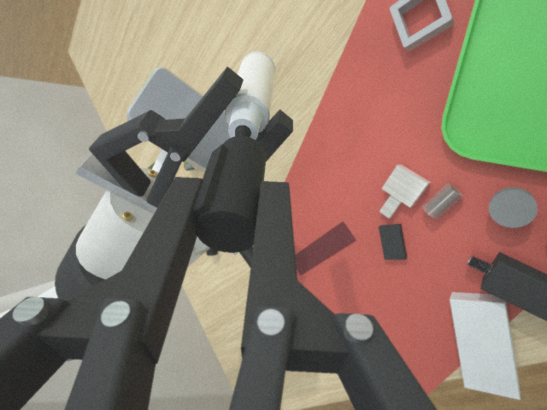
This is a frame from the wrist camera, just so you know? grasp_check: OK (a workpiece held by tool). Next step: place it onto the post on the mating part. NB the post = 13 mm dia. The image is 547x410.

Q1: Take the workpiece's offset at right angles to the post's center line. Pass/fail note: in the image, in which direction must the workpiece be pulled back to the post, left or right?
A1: Left
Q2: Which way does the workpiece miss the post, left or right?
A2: right
